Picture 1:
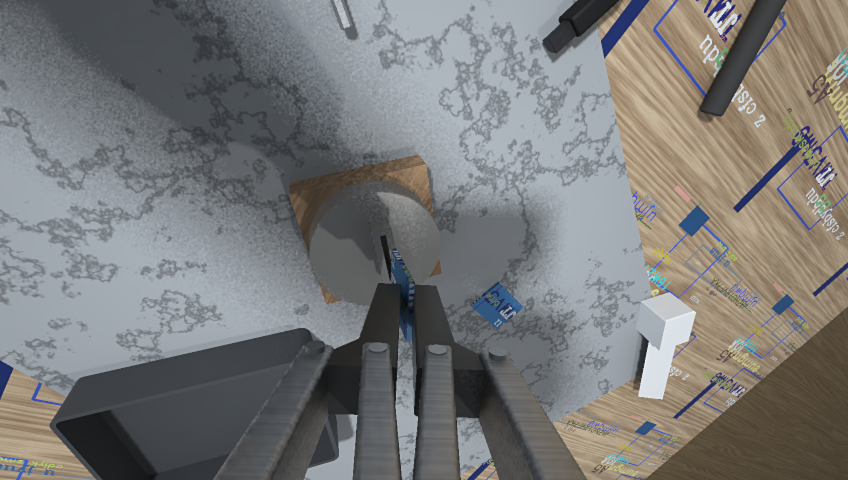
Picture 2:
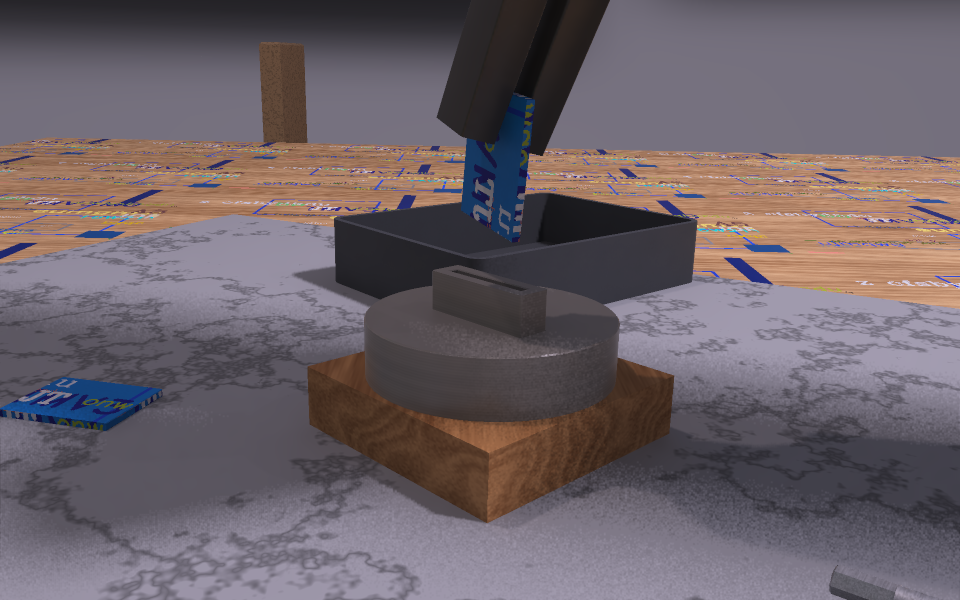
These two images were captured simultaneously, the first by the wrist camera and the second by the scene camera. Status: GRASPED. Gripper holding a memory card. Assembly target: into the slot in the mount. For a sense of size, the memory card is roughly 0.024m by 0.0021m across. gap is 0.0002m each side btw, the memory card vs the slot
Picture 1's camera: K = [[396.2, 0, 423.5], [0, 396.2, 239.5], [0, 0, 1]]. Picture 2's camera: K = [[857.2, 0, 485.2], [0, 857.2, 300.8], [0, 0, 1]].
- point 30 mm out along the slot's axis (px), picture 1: (400, 297)
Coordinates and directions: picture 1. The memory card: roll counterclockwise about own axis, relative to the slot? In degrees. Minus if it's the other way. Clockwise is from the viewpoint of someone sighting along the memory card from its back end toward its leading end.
-14
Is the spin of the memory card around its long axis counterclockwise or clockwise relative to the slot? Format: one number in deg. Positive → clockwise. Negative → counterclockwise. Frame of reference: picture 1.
14
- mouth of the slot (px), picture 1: (387, 258)
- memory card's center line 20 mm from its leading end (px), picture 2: (496, 142)
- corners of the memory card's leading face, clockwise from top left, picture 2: (460, 211), (468, 210), (519, 242), (511, 242)
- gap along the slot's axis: 13.1 mm
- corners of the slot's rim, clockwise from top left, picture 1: (379, 236), (385, 235), (395, 279), (389, 280)
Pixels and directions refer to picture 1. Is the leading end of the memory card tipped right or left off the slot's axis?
left
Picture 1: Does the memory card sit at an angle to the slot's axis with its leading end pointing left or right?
left
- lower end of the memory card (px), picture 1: (393, 274)
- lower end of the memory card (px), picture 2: (488, 225)
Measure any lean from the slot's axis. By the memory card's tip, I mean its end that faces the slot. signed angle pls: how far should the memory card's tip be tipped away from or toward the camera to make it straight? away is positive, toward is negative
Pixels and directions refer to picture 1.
-8°
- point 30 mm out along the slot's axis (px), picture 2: (490, 153)
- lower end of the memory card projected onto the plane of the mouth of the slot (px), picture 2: (487, 279)
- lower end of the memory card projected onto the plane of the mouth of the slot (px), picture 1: (387, 258)
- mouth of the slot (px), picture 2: (487, 279)
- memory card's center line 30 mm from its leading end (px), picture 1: (409, 309)
